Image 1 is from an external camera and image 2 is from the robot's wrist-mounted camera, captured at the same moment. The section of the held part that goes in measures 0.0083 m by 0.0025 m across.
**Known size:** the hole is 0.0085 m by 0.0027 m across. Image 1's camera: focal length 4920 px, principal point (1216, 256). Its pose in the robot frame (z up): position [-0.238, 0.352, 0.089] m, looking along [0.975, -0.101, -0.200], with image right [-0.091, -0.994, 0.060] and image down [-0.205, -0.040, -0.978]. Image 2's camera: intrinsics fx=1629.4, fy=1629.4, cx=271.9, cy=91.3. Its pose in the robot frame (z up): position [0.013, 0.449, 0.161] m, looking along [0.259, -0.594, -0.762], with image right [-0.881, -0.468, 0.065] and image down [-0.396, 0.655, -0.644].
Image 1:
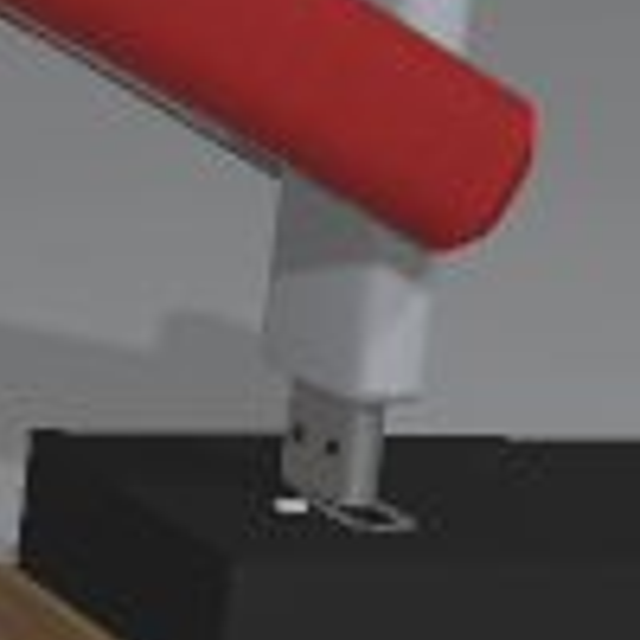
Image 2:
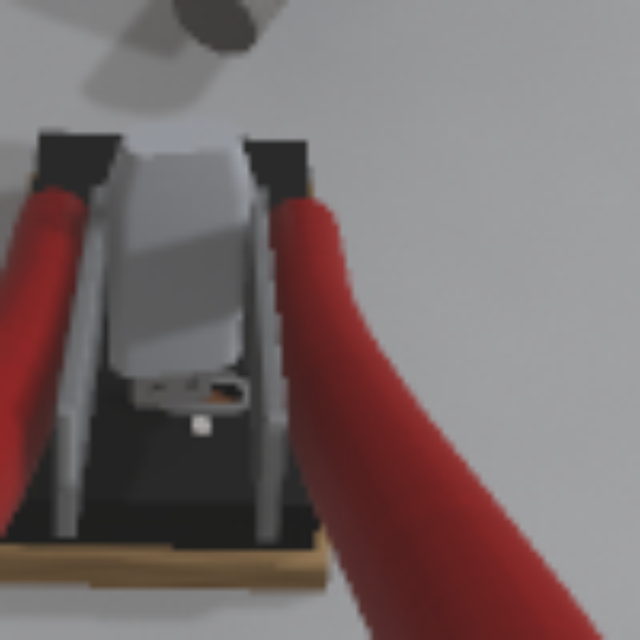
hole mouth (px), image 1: (355, 508)
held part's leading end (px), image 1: (326, 494)
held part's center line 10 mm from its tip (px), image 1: (345, 332)
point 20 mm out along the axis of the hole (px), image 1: (394, 180)
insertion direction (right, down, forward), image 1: [-0.14, 0.98, 0.14]
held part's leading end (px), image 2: (172, 395)
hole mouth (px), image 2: (201, 393)
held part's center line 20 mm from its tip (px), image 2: (176, 271)
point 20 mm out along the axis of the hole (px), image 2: (209, 269)
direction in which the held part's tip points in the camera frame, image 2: [-0.06, 0.72, 0.70]
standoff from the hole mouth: 0 mm
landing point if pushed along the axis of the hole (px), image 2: (172, 396)
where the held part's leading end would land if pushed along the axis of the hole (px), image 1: (326, 496)
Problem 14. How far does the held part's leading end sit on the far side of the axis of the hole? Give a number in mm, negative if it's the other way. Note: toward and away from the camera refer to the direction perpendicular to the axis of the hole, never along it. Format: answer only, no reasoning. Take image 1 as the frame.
3
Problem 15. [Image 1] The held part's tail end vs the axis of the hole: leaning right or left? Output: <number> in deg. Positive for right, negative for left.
0
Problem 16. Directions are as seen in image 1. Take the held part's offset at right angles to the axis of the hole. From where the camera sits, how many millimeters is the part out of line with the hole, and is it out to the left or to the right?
2 mm, to the left
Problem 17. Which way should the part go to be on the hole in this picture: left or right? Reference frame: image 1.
right
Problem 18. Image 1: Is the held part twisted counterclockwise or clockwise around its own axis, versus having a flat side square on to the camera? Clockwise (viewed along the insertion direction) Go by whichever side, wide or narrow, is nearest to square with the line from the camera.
counterclockwise
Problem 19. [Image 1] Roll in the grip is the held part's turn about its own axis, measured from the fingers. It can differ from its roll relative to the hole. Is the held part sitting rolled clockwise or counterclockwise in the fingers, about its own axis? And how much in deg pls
counterclockwise, 9 degrees
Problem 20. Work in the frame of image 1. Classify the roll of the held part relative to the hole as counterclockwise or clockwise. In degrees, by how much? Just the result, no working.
counterclockwise, 9 degrees
